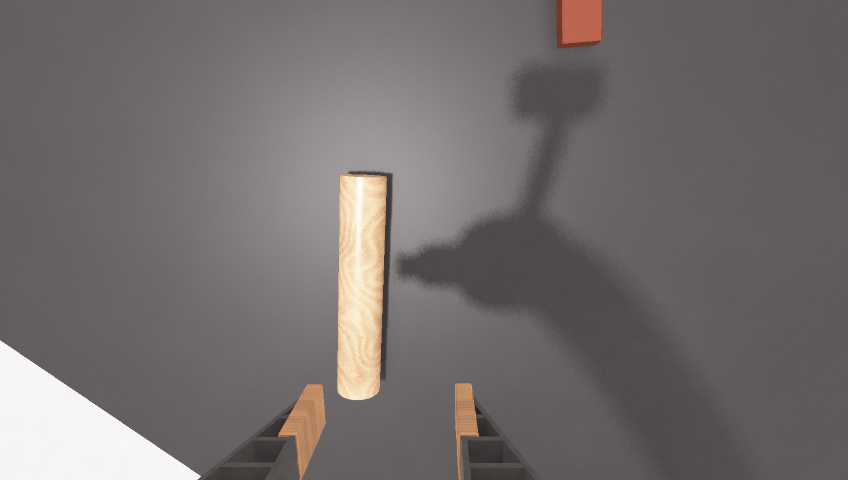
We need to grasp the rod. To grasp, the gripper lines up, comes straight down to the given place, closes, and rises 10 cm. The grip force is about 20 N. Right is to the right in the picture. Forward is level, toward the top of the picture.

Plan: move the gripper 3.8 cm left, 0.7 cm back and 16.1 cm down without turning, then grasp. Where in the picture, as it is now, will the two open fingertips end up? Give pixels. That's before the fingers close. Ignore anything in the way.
(331, 286) and (395, 285)

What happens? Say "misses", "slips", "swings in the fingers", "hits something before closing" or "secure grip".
secure grip

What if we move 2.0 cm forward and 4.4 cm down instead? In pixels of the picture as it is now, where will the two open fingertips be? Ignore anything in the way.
(348, 309) and (452, 308)
